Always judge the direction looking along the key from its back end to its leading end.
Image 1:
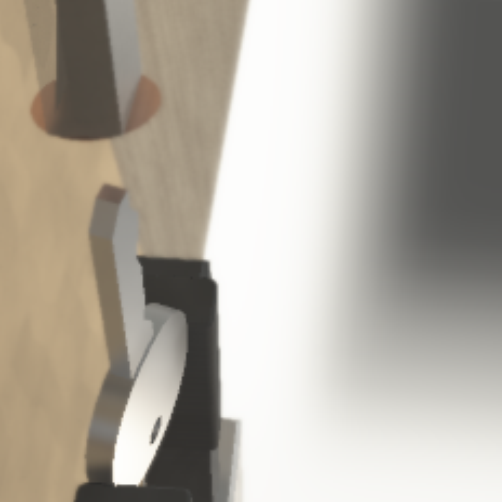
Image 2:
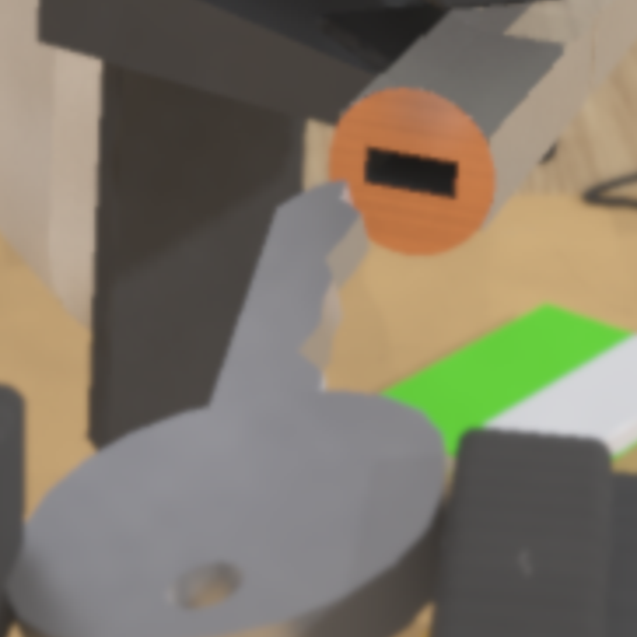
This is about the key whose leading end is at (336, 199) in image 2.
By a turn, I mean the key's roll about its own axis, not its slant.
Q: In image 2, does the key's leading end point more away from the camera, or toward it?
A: away
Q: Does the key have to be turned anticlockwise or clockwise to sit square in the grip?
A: clockwise
